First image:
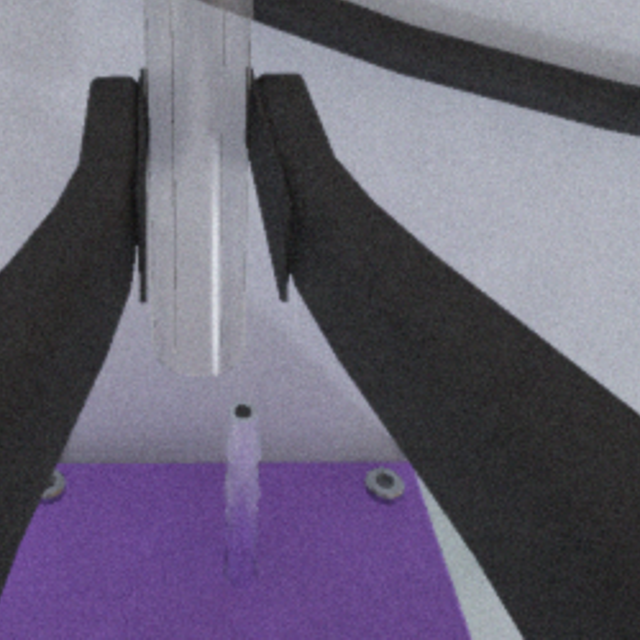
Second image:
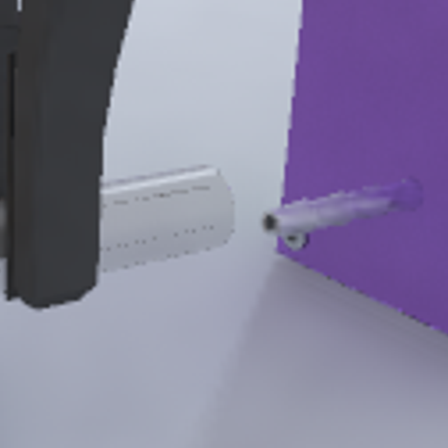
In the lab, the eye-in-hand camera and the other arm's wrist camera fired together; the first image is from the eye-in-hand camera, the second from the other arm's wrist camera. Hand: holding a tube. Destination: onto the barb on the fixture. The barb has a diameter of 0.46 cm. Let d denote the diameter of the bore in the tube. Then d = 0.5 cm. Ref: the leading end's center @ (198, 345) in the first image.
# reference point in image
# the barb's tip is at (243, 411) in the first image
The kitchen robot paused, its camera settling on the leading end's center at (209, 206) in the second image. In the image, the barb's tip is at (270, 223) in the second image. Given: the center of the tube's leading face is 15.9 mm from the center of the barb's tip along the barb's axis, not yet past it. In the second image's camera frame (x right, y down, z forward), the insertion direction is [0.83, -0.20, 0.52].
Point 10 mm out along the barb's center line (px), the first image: (244, 346)
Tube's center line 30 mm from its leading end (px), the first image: (197, 99)
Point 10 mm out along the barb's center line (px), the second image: (213, 235)
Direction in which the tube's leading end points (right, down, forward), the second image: [0.83, -0.20, 0.52]
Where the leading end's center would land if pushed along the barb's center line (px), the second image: (305, 187)
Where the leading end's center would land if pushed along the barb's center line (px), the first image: (198, 455)
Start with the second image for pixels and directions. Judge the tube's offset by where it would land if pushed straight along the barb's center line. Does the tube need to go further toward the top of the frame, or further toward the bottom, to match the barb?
Further toward the bottom
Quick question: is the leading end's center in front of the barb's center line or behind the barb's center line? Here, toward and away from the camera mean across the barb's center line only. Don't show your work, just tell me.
In front
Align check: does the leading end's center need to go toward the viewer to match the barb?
No
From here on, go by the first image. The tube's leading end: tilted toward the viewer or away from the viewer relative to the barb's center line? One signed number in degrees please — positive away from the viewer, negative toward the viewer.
0
